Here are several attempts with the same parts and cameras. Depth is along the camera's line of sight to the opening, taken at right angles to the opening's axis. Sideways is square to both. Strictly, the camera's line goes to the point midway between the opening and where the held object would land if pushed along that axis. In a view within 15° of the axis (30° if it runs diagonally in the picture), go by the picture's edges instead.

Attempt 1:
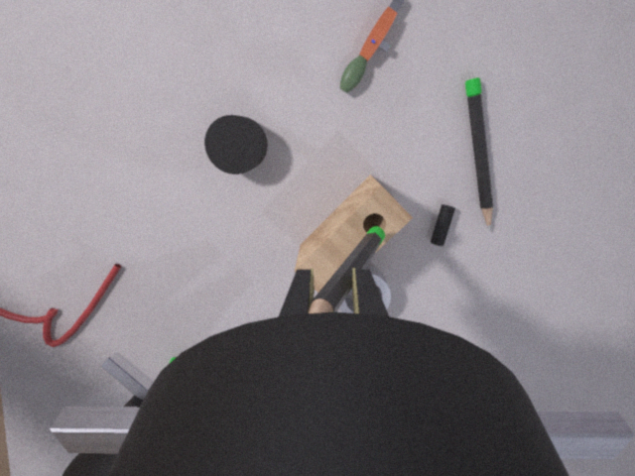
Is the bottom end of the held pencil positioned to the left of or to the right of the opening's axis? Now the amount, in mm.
Left, 1.0 mm
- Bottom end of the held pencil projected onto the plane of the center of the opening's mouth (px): (374, 228)
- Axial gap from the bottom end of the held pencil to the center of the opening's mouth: 11.0 mm

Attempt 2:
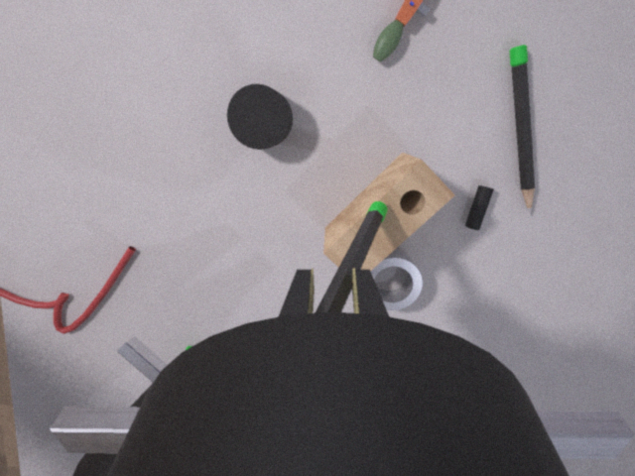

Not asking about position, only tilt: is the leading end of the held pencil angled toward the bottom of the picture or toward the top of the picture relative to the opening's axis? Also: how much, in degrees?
Up, 15°

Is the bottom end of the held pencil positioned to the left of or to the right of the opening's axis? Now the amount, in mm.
Left, 16.6 mm
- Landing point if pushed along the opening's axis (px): (378, 207)
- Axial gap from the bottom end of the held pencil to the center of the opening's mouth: 1.5 mm

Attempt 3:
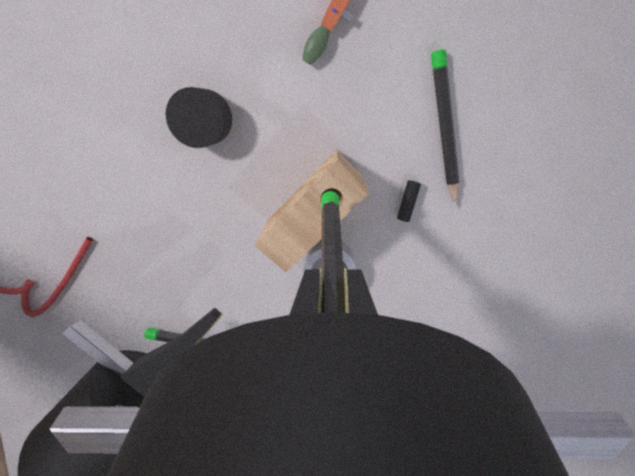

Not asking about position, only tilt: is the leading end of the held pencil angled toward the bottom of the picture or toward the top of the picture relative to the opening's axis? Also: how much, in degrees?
Up, 17°

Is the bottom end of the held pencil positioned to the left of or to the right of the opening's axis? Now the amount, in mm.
Left, 0.9 mm
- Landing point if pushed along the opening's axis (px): (330, 191)

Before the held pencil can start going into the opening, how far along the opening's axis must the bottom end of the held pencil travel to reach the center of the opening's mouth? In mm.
Can't tell exactly from nearly end-on: roughly 6 to 26 mm. A look from the side would help.

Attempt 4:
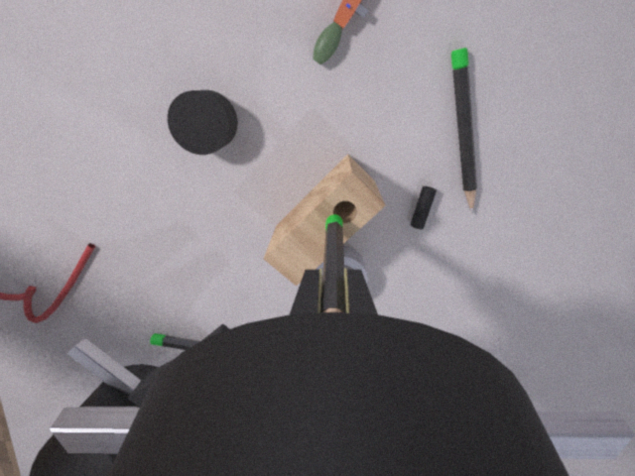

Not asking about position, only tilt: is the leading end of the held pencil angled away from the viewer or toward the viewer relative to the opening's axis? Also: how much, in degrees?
Toward, 1°

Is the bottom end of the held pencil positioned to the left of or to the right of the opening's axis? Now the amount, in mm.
Left, 5.8 mm
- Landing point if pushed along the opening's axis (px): (334, 220)
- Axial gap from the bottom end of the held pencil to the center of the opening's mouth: 1.4 mm

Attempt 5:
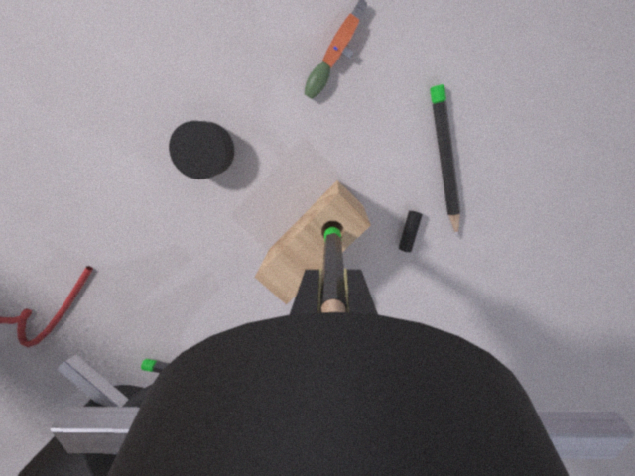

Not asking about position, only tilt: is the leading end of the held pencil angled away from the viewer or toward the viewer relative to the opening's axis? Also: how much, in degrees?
0°

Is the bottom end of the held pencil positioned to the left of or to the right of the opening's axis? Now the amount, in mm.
0.0 mm
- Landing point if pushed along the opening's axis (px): (332, 231)
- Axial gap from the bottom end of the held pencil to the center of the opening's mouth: 6.5 mm

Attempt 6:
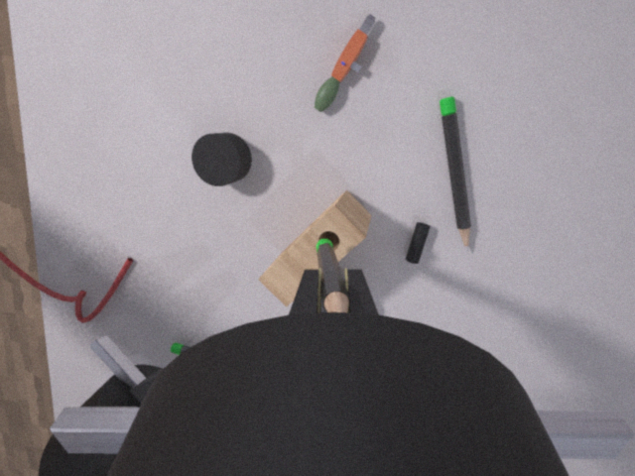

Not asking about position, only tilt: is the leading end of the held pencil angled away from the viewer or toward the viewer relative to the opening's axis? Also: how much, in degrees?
Away, 13°

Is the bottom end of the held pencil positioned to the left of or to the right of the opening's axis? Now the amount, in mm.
Left, 0.9 mm
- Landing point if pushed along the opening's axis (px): (328, 238)
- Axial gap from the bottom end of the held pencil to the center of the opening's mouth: 13.8 mm

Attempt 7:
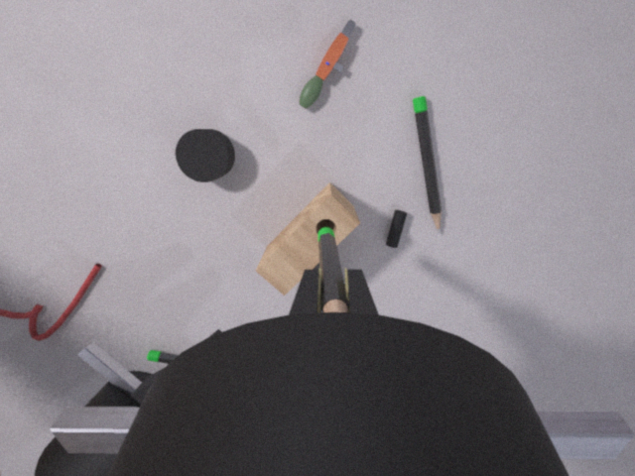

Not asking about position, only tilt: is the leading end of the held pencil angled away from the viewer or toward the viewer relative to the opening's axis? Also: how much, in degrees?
0°

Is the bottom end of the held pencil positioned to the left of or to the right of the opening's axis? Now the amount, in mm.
Left, 0.1 mm
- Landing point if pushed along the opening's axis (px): (325, 221)
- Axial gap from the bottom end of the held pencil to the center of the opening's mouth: 27.9 mm

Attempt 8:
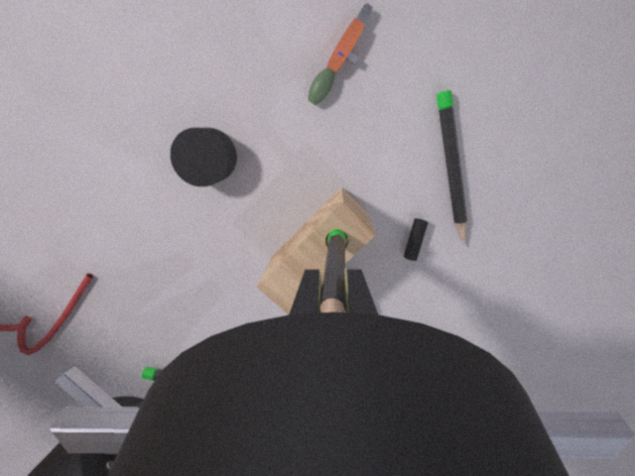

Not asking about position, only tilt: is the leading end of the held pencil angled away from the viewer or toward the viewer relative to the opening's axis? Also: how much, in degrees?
Away, 1°

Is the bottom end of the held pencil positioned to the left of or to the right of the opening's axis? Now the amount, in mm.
0.0 mm
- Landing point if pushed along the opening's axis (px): (336, 236)
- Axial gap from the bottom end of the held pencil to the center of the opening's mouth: 0.8 mm
